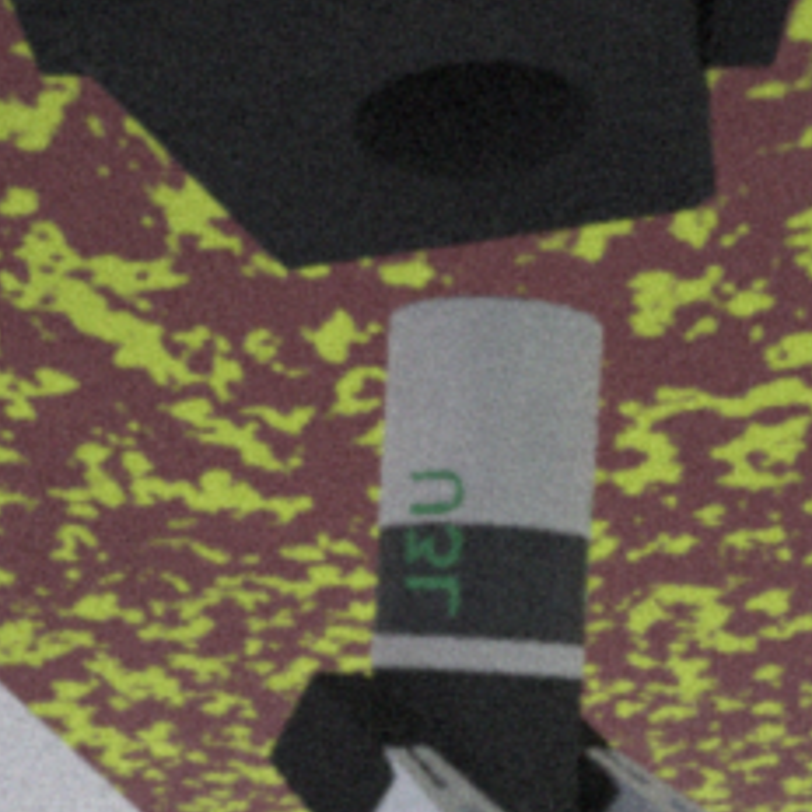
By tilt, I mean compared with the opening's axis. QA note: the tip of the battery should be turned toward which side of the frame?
Left
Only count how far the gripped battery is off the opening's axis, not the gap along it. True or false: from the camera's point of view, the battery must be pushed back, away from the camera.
False
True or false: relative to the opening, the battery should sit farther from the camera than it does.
False
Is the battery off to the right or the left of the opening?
It's off to the right.
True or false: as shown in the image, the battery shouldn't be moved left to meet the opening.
False
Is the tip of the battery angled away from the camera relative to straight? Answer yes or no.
no
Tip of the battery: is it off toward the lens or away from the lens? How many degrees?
Toward the lens, 5°
